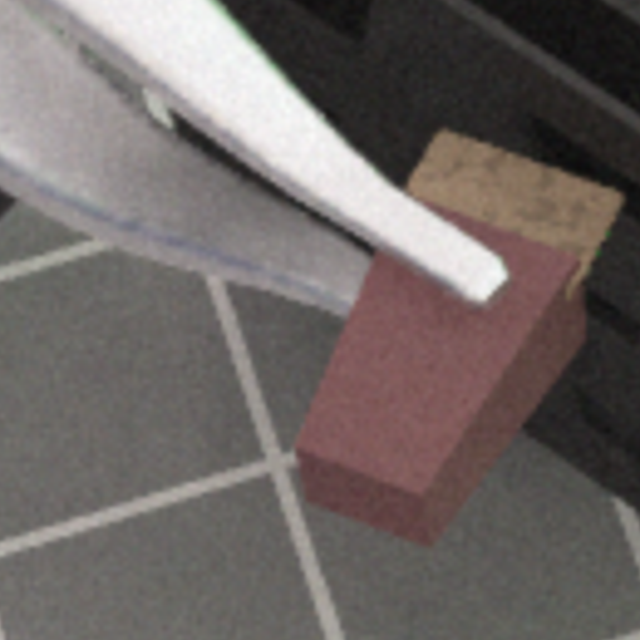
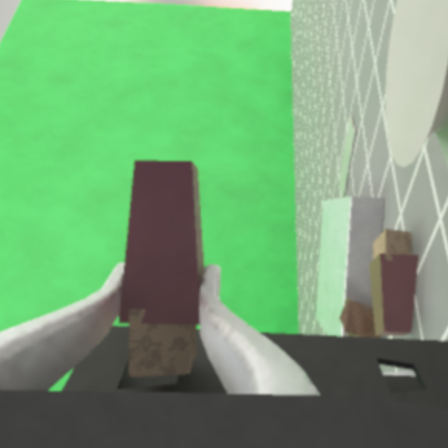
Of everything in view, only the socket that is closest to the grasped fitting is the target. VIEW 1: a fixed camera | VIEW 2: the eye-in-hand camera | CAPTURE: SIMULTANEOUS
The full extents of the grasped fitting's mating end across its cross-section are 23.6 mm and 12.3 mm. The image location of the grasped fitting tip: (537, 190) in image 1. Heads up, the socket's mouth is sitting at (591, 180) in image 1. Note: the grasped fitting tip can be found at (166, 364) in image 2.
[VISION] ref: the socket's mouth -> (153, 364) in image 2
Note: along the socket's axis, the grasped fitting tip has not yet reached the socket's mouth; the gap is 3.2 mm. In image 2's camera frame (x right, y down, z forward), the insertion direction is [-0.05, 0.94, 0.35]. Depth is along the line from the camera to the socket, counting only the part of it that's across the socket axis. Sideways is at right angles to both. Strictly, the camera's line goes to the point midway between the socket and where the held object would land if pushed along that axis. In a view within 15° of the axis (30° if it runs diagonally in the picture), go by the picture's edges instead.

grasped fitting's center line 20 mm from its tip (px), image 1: (461, 324)
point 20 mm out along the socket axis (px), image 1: (477, 297)
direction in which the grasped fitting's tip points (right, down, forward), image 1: [0.39, -0.79, 0.48]
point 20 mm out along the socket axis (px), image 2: (153, 285)
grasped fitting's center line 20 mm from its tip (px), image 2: (166, 276)
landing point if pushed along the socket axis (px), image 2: (165, 377)
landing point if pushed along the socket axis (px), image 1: (555, 171)
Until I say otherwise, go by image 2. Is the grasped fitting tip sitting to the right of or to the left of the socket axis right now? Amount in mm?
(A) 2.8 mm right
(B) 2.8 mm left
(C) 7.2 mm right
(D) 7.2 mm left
A
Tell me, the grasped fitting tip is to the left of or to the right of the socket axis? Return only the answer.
right
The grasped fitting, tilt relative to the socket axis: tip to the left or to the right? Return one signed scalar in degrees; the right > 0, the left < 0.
-0.5
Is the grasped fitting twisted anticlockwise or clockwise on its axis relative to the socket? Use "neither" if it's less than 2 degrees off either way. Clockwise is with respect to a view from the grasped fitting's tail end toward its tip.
neither
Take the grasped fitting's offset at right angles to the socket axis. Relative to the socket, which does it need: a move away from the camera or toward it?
away
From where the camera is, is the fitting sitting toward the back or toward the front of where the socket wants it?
front
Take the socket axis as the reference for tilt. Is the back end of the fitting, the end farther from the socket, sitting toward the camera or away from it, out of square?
Away from it
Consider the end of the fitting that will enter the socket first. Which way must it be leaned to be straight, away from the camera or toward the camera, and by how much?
Away from the camera, 15.2°
